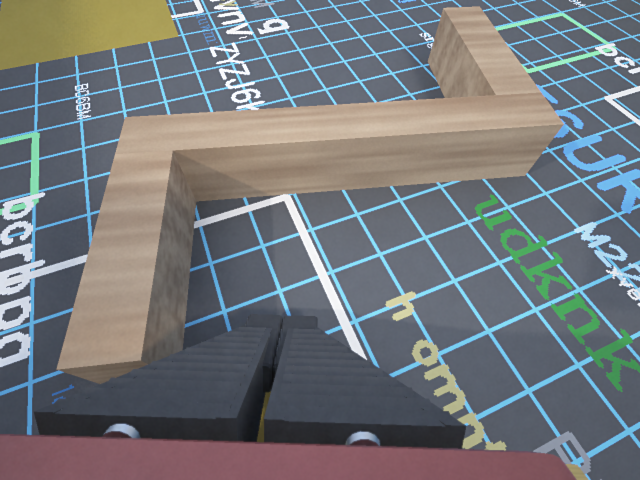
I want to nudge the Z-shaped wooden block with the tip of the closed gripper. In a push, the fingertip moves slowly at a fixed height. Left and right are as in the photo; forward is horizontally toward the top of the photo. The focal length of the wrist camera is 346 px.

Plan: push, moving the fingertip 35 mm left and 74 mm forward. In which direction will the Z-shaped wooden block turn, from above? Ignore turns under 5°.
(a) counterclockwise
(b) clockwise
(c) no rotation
b
